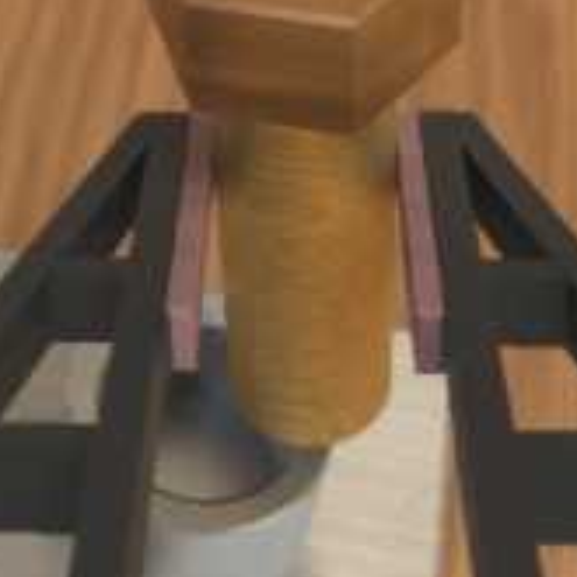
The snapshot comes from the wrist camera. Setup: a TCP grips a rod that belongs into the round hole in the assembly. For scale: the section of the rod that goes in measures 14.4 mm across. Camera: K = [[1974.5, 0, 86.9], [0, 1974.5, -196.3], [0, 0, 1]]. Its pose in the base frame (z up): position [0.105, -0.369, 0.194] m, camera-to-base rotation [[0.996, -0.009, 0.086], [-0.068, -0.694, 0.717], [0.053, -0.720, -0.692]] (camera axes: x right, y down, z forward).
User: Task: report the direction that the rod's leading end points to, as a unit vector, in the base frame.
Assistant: [0.14, -0.07, -0.99]

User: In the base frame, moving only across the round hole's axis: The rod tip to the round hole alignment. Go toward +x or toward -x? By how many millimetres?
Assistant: 8.9 mm -x

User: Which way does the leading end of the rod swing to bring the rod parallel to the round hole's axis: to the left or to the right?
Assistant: Left

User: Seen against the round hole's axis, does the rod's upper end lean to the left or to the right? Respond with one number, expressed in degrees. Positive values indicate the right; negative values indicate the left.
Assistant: -8.7

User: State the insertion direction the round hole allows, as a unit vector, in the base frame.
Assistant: [0.00, 0.00, -1.00]

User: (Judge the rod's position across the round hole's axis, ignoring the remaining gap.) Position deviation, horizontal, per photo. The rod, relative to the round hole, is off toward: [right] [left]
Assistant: Right

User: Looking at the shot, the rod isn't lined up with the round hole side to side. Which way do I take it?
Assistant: Left

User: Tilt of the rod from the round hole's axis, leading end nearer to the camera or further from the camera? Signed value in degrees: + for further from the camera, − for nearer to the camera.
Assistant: -1.3

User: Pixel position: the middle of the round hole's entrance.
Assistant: (201, 403)

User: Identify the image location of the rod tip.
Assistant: (310, 374)

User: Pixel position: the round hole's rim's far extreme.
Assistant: (220, 322)

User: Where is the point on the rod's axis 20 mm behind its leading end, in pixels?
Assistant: (306, 235)

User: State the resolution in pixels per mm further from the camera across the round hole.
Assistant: 9.9

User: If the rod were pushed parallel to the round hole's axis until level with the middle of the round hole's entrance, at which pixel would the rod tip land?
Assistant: (299, 414)

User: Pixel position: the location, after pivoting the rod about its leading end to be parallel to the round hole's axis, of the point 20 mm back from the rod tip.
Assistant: (342, 246)
